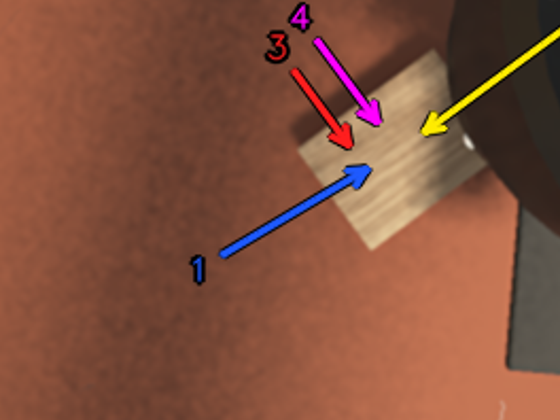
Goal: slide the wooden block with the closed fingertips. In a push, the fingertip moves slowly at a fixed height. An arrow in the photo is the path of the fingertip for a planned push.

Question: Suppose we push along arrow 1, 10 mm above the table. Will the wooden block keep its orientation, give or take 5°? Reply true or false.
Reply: true

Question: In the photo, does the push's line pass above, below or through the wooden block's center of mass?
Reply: Through it

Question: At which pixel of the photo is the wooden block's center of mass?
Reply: (400, 148)

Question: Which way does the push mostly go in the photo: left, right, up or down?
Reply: right

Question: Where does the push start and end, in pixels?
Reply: From (223, 254) to (366, 169)
